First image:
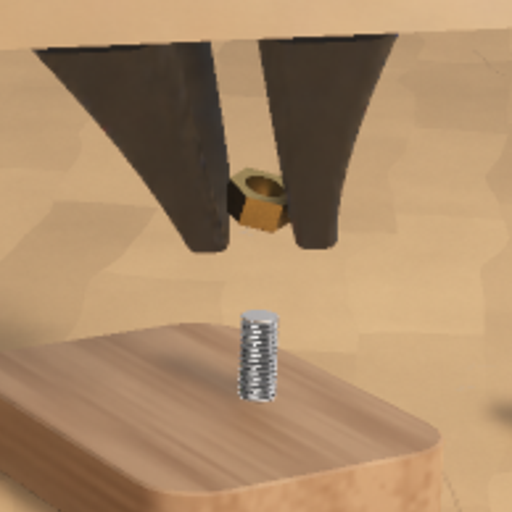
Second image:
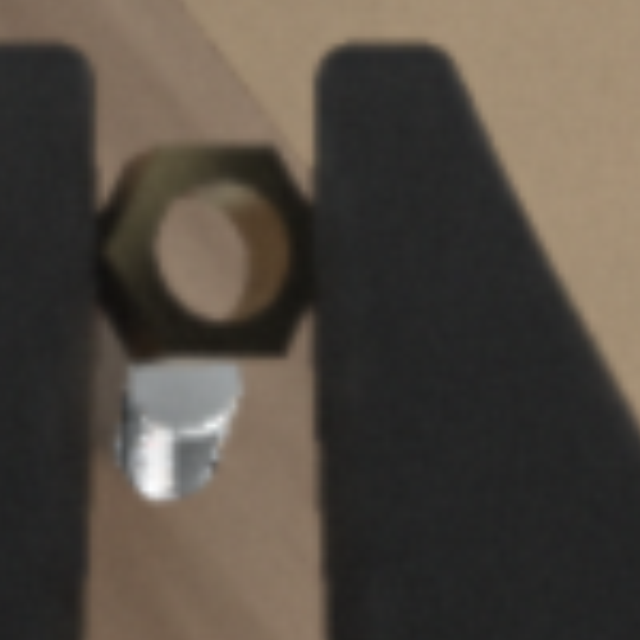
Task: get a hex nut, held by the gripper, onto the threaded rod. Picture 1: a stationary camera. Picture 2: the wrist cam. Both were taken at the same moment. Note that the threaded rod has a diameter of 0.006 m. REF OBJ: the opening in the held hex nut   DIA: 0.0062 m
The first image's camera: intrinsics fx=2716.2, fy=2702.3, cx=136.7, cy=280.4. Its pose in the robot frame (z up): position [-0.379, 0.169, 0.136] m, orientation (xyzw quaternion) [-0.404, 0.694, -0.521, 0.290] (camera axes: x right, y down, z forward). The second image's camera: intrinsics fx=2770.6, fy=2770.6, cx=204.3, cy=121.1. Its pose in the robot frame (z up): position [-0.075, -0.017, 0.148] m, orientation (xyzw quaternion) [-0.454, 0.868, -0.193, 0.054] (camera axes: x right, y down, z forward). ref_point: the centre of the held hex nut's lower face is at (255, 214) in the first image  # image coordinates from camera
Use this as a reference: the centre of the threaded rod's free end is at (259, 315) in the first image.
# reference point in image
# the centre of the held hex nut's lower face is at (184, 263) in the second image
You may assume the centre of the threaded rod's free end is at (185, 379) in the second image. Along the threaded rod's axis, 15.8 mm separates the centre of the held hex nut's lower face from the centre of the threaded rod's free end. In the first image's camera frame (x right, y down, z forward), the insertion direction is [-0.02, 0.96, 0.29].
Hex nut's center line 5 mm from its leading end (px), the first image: (264, 187)
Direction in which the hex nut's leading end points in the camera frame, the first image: [-0.27, 0.83, 0.49]
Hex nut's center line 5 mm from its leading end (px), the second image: (222, 251)
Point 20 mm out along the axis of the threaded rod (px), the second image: (218, 247)
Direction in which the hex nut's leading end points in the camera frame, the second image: [-0.34, 0.16, 0.92]
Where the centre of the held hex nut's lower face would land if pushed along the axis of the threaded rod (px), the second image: (161, 366)
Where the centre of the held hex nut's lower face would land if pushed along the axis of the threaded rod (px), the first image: (252, 313)

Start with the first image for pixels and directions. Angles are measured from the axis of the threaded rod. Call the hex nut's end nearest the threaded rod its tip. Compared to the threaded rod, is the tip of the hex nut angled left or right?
Left.

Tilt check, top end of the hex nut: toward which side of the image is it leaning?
Right

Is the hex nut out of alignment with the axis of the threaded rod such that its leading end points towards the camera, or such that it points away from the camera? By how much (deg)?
Away, 13.1 deg

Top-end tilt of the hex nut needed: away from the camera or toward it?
The top end needs tilting 13.1° away from the camera.

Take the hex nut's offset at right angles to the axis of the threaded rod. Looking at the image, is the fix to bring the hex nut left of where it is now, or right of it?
The fix is to bring it right.

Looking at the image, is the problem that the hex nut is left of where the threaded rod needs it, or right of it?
It's left of it.

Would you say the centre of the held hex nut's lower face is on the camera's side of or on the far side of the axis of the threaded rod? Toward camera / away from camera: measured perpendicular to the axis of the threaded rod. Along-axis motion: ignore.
Far side

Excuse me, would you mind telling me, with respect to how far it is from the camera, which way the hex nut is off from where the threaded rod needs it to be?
Too far from the camera
